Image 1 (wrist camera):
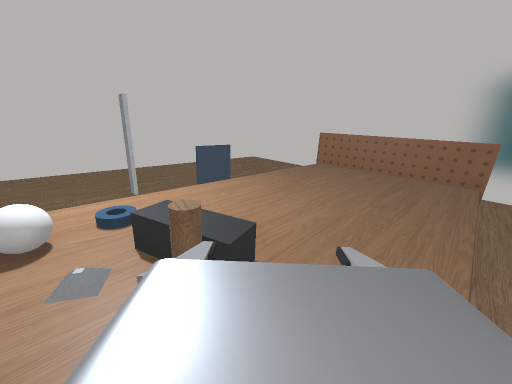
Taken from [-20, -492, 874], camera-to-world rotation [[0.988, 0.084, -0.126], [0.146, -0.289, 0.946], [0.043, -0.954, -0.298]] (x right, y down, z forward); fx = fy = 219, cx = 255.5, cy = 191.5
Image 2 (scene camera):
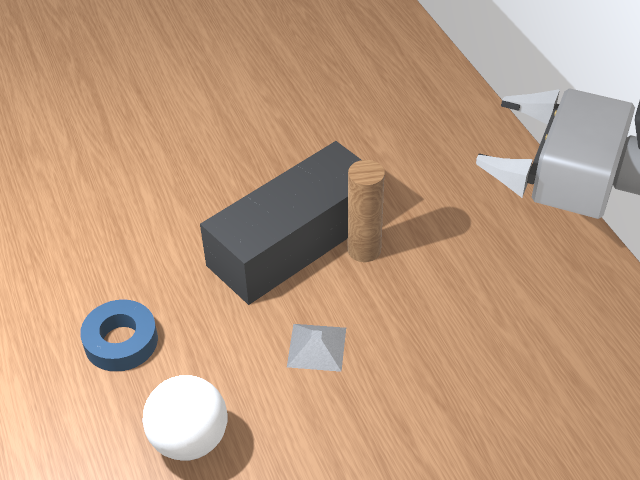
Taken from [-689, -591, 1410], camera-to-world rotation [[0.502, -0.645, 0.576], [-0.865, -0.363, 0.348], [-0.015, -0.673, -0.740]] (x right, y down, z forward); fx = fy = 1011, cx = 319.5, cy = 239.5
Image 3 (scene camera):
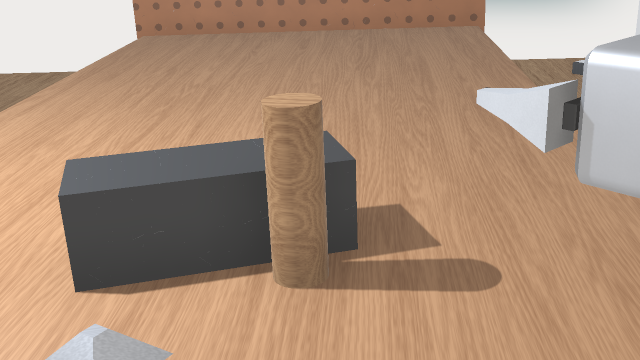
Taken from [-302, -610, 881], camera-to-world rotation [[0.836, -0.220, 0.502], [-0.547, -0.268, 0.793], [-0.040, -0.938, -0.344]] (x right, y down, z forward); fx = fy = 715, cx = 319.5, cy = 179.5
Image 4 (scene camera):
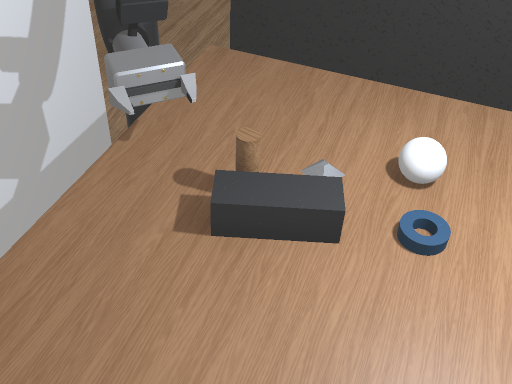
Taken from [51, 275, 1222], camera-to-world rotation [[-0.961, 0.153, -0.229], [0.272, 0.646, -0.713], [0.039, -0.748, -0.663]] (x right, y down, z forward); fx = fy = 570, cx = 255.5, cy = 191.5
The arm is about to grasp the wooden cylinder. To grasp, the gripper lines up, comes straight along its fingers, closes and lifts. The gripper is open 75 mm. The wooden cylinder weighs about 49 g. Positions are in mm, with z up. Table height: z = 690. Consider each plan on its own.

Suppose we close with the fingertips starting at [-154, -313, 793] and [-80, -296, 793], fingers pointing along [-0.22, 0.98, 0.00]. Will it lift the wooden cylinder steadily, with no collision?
No

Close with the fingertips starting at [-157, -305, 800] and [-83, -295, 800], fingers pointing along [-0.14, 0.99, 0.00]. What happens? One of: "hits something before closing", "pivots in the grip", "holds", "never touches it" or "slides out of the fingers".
never touches it

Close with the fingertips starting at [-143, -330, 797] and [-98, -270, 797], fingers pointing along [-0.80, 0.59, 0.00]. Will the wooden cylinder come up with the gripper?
No

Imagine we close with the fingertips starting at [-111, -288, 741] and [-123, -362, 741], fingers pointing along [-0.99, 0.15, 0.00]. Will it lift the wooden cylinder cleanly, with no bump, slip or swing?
No.

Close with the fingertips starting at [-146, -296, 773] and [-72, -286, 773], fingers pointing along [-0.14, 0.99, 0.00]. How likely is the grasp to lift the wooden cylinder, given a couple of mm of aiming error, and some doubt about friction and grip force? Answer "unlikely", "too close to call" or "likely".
likely
